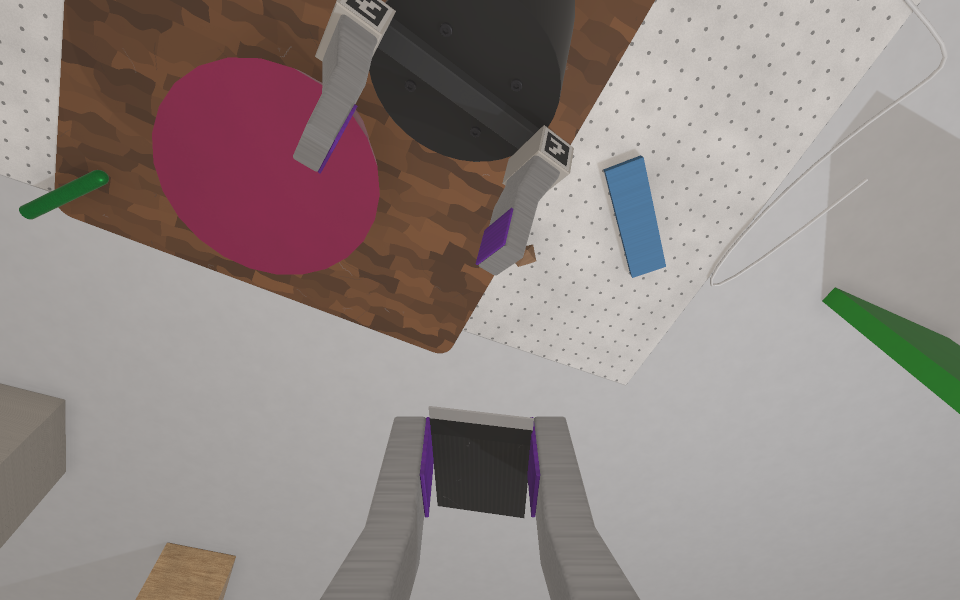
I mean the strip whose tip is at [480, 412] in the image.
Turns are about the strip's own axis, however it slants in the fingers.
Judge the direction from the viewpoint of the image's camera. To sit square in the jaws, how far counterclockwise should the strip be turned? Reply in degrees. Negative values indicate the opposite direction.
9

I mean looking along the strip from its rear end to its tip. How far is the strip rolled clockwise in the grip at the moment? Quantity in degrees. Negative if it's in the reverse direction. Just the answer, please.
-9

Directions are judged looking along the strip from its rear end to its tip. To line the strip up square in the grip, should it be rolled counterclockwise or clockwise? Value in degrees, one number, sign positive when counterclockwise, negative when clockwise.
-9

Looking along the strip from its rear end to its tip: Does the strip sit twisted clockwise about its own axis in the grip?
no
